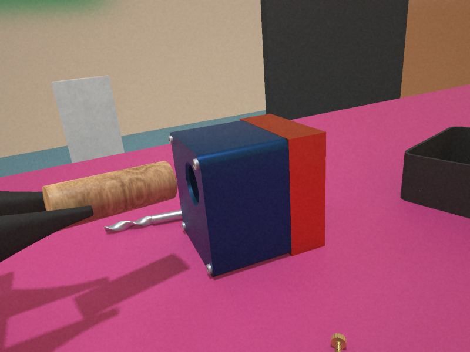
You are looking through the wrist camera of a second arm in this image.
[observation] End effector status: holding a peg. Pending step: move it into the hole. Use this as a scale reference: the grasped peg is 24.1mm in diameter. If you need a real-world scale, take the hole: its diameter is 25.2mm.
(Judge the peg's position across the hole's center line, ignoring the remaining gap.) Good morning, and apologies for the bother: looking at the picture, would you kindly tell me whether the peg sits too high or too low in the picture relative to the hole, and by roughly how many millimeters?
Too high, by 6 mm
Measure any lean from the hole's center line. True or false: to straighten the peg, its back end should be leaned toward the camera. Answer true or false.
false
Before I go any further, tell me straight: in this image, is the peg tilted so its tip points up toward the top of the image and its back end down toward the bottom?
Yes
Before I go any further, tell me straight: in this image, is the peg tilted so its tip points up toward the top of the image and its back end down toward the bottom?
Yes
